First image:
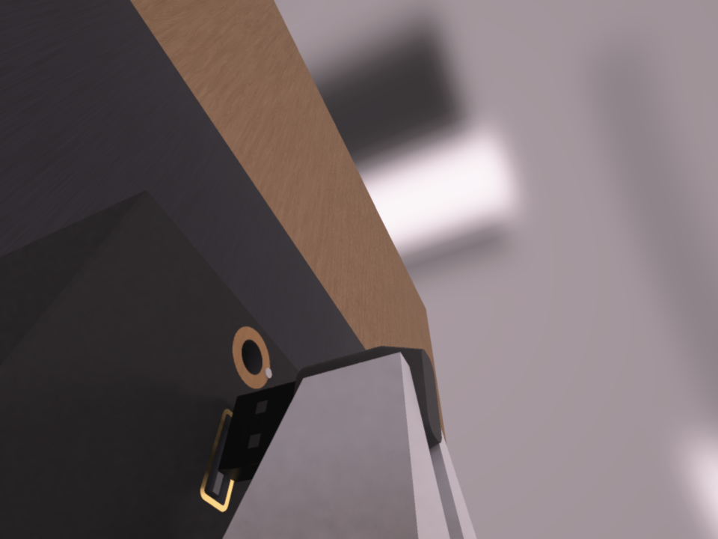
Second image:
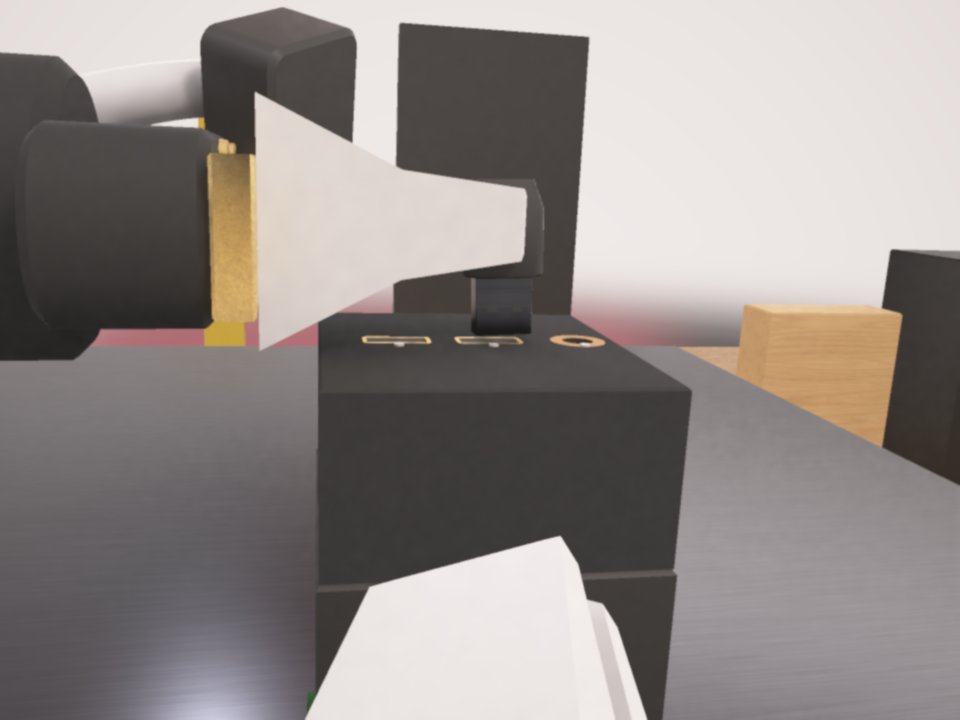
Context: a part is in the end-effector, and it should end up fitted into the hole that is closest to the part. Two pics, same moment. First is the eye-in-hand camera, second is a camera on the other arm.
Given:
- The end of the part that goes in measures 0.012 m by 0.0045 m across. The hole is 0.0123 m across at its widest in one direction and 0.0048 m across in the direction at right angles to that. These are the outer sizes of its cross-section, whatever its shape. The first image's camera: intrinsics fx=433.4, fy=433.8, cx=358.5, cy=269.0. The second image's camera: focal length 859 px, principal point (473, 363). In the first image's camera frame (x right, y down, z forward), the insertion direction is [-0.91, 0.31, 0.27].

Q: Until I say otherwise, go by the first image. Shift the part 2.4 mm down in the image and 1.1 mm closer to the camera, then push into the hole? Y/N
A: No. Tilt the part's rear end 2° farther from the camera, pivoting on its tip. Twist it 3° clockwise, as seen from its rear end. Then make that move, and slide it straight in.
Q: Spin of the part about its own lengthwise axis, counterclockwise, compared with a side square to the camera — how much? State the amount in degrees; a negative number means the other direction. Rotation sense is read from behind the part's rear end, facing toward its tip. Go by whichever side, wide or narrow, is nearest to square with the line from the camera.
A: -32
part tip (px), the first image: (235, 437)
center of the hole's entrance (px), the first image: (225, 457)
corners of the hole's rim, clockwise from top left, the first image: (226, 412), (243, 428), (223, 506), (203, 492)
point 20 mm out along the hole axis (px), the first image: (344, 429)
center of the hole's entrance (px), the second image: (488, 340)
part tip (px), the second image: (501, 333)
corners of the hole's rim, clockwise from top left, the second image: (457, 338), (515, 338), (520, 343), (461, 342)
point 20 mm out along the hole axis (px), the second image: (493, 244)
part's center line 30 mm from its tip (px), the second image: (503, 187)
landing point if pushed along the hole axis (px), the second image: (500, 340)
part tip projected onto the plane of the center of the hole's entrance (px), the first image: (227, 439)
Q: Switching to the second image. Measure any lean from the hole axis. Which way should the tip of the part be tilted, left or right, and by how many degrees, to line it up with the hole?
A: Left, 2 degrees
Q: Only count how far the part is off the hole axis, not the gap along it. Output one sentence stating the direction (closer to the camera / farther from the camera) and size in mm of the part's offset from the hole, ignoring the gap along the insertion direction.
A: The part is 1.0 mm farther from the camera.
